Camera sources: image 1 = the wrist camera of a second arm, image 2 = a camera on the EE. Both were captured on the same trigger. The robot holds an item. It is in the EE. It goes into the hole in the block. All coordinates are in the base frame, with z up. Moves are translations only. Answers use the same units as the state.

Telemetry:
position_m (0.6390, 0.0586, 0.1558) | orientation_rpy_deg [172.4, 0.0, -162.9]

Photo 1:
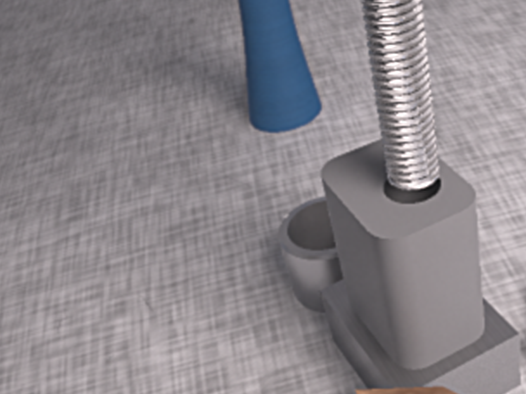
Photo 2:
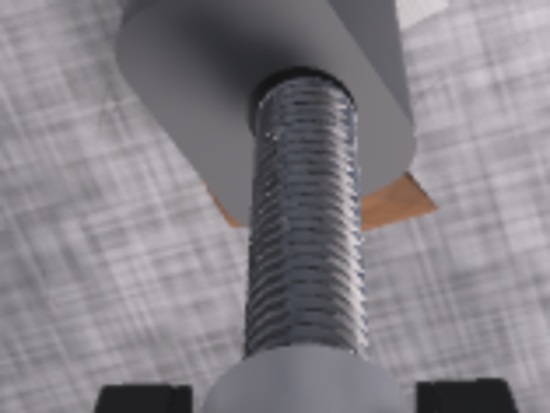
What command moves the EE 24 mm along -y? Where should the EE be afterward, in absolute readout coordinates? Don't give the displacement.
(0.6390, 0.0346, 0.1558)
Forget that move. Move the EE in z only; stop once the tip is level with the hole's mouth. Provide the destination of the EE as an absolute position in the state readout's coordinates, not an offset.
(0.6390, 0.0586, 0.1528)
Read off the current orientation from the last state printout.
[172.4, 0.0, -162.9]
